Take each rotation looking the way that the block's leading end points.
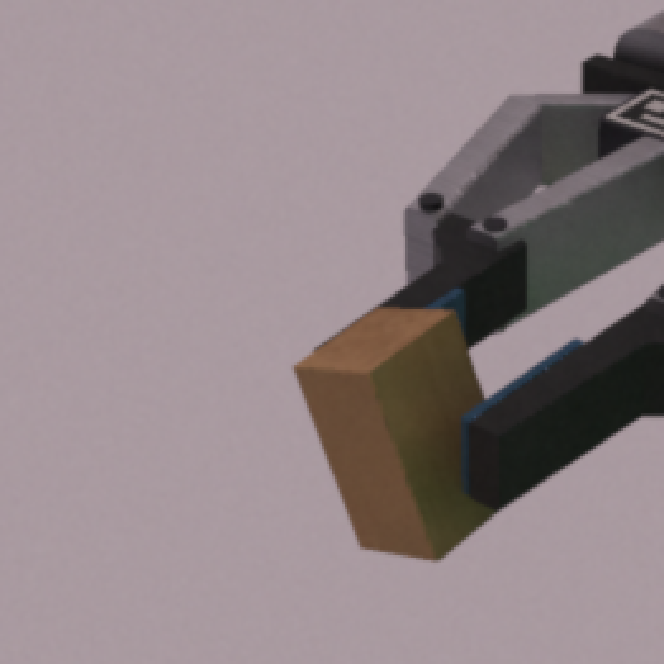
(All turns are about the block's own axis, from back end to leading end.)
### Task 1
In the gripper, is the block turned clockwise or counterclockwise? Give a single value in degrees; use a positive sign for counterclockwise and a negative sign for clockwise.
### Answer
-20
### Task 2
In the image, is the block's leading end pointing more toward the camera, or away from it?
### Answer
Toward
